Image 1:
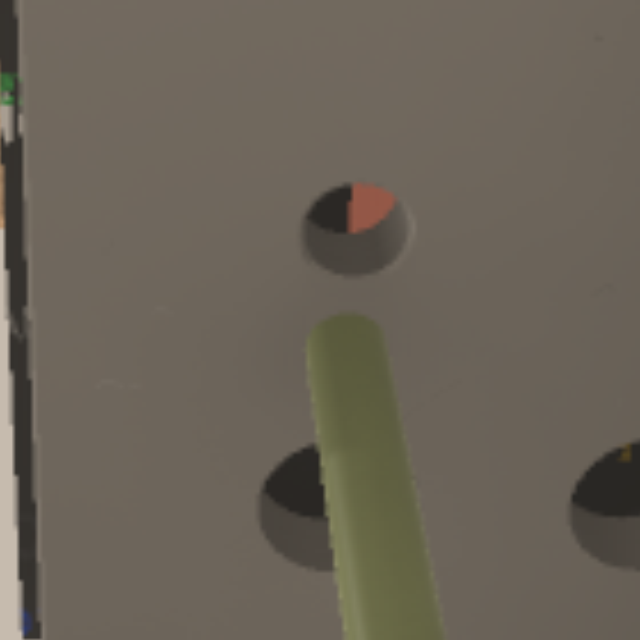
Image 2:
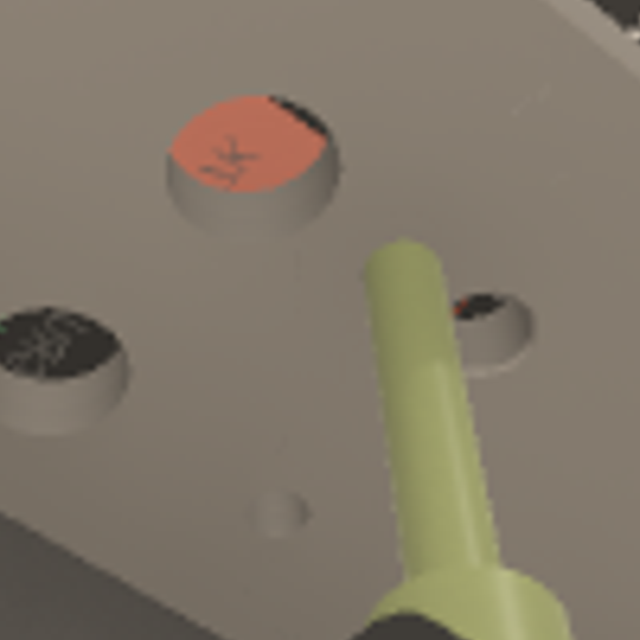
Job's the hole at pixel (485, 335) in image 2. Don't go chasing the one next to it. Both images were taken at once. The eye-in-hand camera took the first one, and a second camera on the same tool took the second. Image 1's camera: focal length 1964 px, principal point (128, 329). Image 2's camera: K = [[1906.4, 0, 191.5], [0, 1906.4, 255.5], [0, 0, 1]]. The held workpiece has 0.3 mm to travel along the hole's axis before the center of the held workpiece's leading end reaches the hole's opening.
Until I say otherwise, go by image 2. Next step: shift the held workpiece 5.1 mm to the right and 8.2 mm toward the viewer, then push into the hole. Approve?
No. That move goes the wrong way. Tilt the held workpiece's tail end 2° away from the viewer, pivoting on its tip. Shift the held workpiece 5.1 mm to the right and 8.2 mm away from the viewer. Then push it straight in.
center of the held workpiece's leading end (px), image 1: (345, 347)
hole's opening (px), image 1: (356, 233)
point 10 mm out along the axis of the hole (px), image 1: (371, 303)
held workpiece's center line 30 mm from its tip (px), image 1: (392, 618)
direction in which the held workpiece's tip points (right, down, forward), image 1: [0.00, -0.56, 0.83]
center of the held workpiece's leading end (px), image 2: (402, 274)
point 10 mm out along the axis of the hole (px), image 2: (507, 416)
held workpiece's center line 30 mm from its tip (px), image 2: (446, 537)
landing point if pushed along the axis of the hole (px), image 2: (401, 271)
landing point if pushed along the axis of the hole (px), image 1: (345, 345)
